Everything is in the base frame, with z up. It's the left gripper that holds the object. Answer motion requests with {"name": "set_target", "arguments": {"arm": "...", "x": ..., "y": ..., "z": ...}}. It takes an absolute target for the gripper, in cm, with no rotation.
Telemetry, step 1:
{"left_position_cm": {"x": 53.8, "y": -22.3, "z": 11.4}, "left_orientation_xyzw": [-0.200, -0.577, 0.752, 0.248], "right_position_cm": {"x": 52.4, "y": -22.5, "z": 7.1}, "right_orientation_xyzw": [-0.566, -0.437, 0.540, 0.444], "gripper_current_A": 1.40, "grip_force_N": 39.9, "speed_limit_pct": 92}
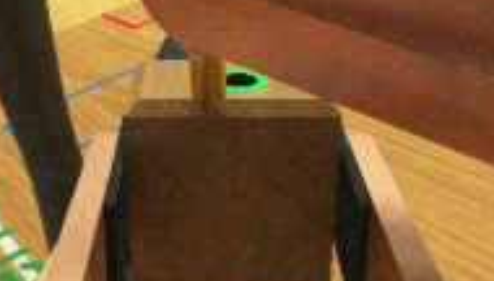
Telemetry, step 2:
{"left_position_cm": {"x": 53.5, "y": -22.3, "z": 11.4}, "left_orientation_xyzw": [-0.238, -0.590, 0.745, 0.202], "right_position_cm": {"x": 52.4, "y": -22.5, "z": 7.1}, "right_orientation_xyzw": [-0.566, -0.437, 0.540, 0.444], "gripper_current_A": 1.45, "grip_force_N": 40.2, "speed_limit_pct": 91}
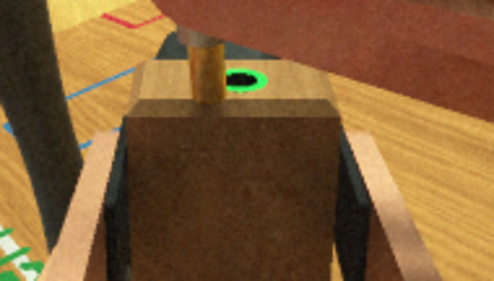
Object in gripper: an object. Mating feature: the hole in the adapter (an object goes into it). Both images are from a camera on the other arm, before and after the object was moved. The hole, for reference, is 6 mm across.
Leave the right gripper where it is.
{"name": "set_target", "arguments": {"arm": "right", "x": 52.4, "y": -22.5, "z": 7.1}}
